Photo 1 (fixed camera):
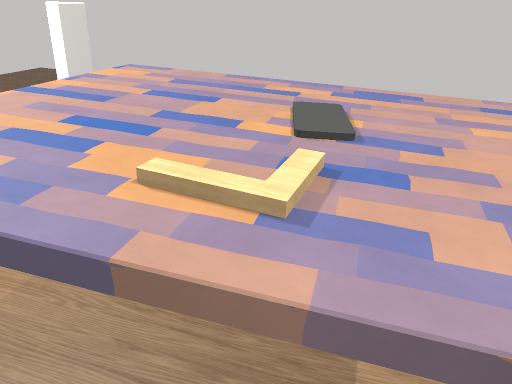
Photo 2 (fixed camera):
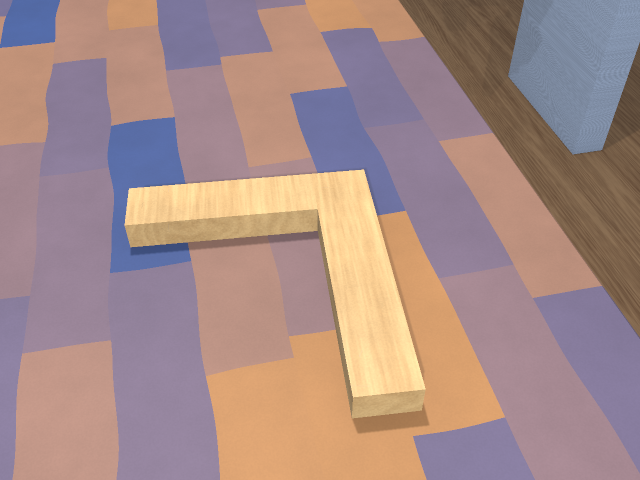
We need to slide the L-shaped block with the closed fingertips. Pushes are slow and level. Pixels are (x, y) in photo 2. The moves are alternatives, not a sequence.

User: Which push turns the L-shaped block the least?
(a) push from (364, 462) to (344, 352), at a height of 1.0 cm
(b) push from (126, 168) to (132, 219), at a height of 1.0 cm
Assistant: (a)

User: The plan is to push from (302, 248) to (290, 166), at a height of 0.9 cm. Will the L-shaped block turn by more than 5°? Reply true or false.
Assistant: false

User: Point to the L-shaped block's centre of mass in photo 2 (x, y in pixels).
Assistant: (300, 247)

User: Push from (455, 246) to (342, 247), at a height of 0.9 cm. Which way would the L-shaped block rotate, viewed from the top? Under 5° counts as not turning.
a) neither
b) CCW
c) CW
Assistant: a
